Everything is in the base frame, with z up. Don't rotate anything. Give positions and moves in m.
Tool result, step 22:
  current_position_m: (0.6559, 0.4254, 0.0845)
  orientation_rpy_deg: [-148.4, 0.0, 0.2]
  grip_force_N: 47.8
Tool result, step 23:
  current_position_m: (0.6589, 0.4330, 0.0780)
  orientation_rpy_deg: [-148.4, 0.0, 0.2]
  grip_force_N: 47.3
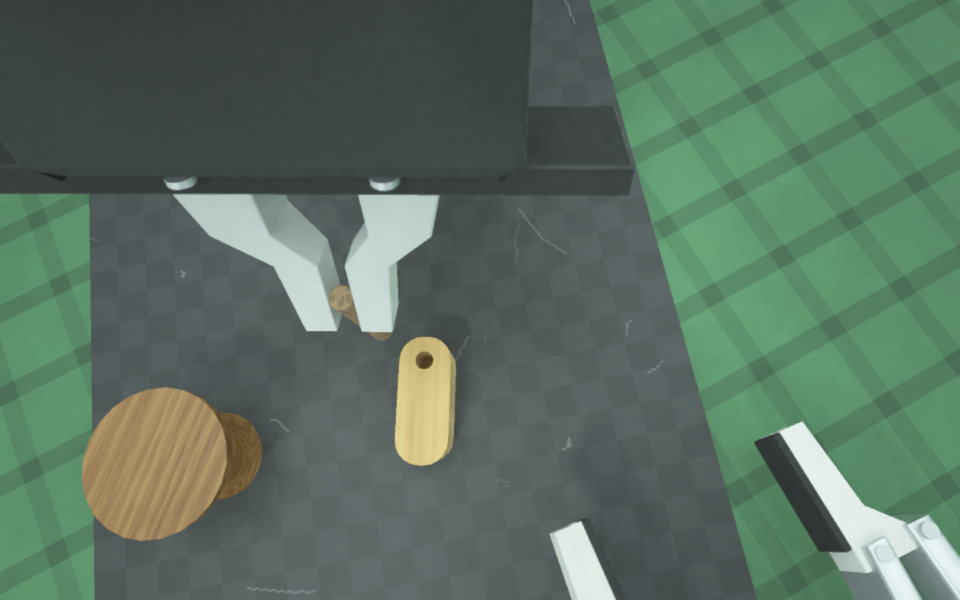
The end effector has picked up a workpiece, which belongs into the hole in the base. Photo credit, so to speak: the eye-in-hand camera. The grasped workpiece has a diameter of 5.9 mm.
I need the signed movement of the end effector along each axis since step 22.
(0.0030, 0.0076, -0.0065)

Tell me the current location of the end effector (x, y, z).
(0.6589, 0.4330, 0.0780)

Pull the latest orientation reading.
[-148.4, 0.0, 0.2]

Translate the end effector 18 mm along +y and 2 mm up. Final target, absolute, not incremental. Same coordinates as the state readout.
(0.6589, 0.4510, 0.0800)
